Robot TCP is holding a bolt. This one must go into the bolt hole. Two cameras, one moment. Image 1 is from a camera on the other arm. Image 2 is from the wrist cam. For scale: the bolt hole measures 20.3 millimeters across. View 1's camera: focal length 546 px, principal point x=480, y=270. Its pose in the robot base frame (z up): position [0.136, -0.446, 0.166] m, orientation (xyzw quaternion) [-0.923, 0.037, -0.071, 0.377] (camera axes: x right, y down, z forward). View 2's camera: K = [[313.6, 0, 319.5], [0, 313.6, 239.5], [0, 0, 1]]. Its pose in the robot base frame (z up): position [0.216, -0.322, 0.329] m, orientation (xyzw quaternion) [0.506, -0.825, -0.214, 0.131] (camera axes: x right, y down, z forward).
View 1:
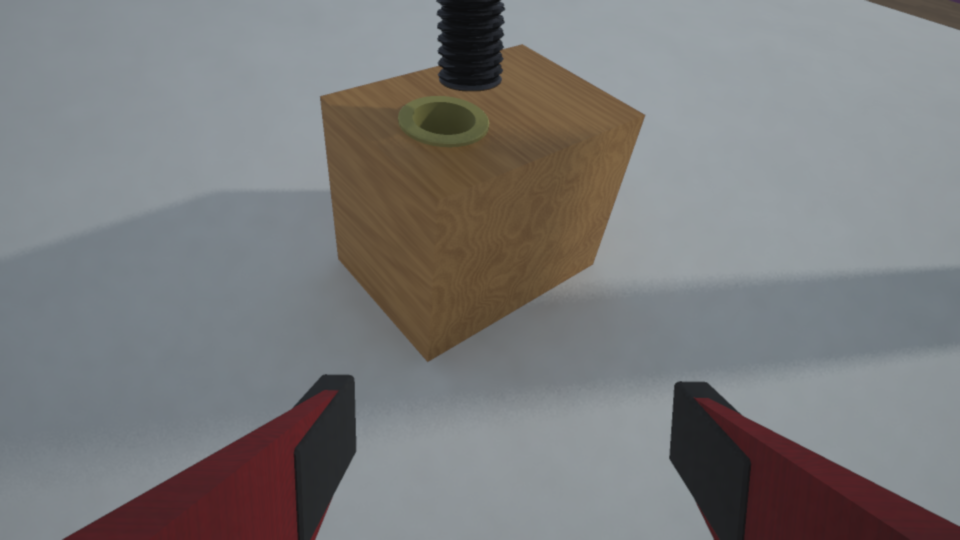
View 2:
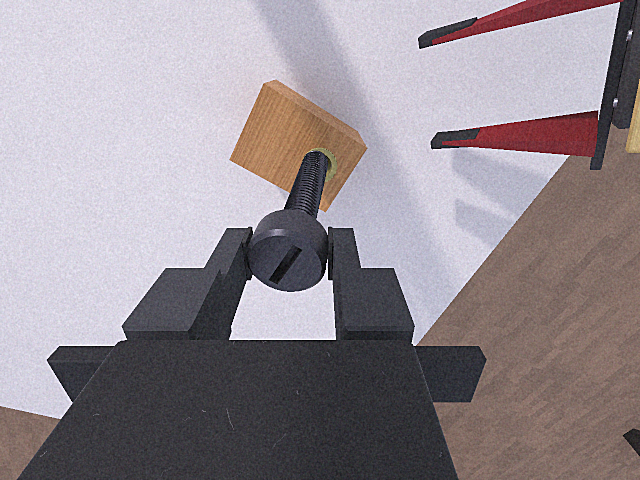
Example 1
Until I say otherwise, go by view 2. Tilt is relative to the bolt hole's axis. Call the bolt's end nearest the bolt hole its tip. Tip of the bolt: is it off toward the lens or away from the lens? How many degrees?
Toward the lens, 8°
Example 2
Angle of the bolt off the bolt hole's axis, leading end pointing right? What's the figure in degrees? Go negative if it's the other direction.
6
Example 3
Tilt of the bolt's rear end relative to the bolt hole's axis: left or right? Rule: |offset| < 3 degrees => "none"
Left
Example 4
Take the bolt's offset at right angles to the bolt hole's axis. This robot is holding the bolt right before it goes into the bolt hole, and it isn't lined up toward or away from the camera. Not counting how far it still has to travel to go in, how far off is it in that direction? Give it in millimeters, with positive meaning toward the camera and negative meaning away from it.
+6.6 mm
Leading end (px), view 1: x=470, y=81
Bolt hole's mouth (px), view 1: x=444, y=117
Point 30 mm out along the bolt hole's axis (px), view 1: x=450, y=21
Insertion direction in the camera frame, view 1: [-0.10, 0.70, 0.71]
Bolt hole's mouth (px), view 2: x=319, y=166
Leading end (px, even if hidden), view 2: x=315, y=162
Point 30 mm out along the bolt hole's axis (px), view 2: x=319, y=177
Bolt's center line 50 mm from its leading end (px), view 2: x=306, y=192
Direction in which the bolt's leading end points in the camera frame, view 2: [0.11, -0.59, 0.80]
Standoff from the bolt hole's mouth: 0.0128 m
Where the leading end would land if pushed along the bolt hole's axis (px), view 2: x=315, y=157
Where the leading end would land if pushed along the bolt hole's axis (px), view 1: x=466, y=119
